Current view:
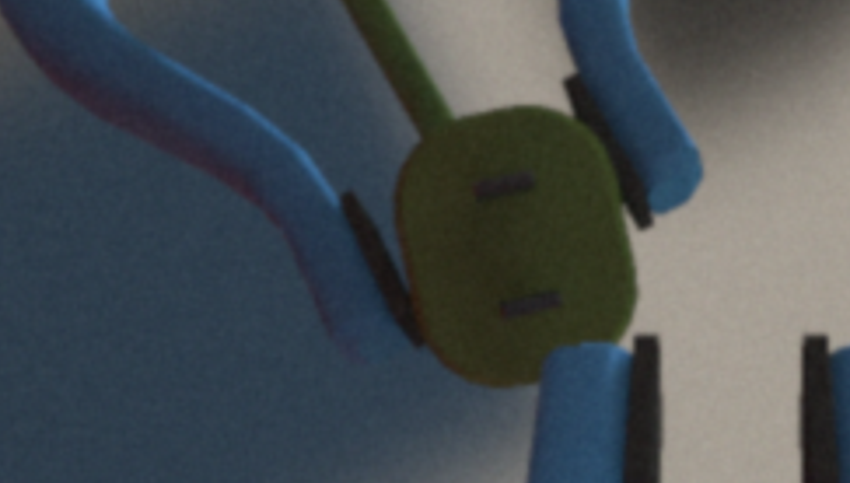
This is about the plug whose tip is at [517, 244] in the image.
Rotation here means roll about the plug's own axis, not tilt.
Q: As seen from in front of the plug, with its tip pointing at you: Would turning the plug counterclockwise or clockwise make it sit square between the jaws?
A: Counterclockwise
